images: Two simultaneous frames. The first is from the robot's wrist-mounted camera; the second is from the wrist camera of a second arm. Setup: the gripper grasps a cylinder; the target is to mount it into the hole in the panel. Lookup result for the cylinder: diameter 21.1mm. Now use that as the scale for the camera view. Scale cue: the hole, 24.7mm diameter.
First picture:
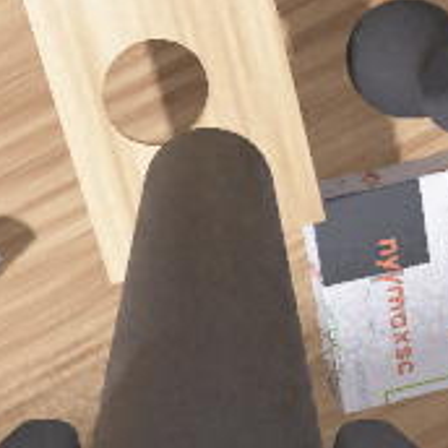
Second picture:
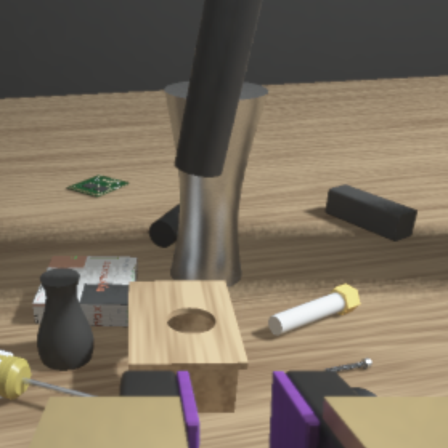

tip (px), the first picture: [208, 190]
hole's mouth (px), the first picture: [156, 93]
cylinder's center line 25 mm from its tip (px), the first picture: [208, 243]
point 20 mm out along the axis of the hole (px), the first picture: [167, 112]
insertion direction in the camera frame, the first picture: [-0.18, -0.27, 0.95]
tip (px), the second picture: [198, 168]
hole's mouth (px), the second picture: [191, 320]
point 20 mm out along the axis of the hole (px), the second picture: [192, 284]
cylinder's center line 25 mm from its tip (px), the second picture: [210, 109]
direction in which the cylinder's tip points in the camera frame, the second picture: [-0.15, 0.83, 0.54]
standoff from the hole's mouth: 77.3 mm
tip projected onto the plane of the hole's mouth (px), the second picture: [191, 320]
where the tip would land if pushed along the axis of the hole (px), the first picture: [155, 93]
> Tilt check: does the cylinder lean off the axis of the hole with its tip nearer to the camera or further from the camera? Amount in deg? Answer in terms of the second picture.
further, 1 degree
